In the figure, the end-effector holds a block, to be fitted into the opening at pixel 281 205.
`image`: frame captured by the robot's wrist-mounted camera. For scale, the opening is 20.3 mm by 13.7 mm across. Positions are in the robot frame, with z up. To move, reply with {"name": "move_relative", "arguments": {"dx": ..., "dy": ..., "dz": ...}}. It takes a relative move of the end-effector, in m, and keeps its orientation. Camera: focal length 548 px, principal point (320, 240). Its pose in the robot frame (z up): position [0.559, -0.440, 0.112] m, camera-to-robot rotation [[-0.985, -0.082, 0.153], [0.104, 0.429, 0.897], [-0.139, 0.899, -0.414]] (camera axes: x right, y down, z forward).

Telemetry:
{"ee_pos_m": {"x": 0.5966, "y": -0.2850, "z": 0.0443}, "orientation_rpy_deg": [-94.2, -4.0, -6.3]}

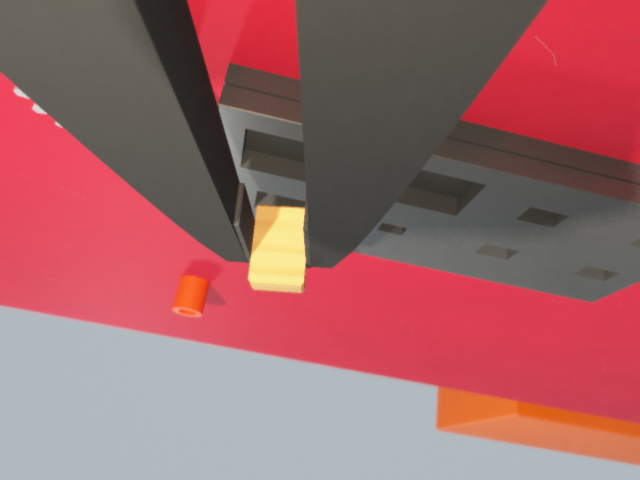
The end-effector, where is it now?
{"x": 0.5966, "y": -0.2850, "z": 0.0443}

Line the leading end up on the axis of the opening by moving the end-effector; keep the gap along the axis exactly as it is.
{"name": "move_relative", "arguments": {"dx": 0.0085, "dy": 0.0277, "dz": 0.0000}}

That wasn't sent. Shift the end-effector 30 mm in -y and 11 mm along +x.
{"name": "move_relative", "arguments": {"dx": 0.0110, "dy": -0.0300, "dz": 0.0000}}
